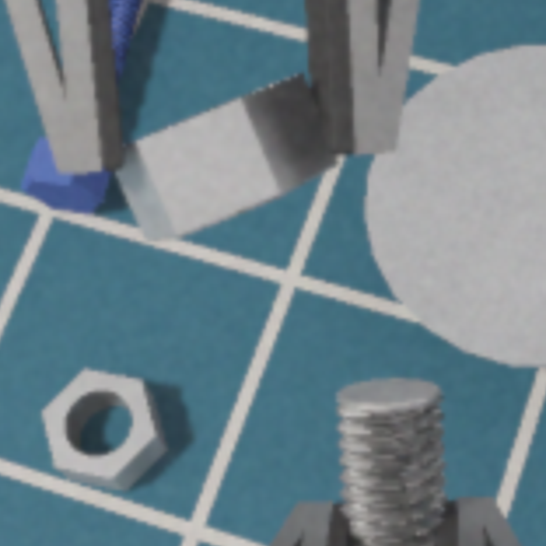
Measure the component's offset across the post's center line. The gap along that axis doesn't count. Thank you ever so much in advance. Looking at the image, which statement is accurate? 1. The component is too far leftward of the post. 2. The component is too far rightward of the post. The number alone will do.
1
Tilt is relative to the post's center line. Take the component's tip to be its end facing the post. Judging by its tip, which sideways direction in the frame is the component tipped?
Right
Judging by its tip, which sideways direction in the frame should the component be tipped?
Left
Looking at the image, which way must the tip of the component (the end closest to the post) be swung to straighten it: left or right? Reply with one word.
left
